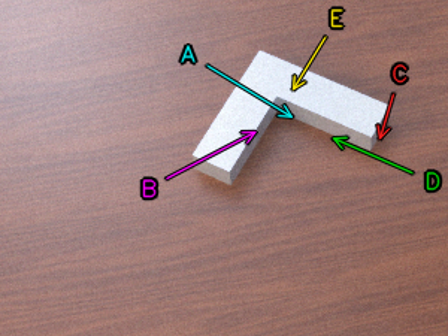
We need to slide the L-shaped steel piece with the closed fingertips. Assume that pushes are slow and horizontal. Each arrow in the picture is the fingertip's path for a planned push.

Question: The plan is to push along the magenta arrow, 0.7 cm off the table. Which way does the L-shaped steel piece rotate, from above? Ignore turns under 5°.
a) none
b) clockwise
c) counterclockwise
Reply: a

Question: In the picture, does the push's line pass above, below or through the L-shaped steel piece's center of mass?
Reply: Through it

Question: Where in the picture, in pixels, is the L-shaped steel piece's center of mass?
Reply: [283, 113]

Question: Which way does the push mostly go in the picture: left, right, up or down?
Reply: right
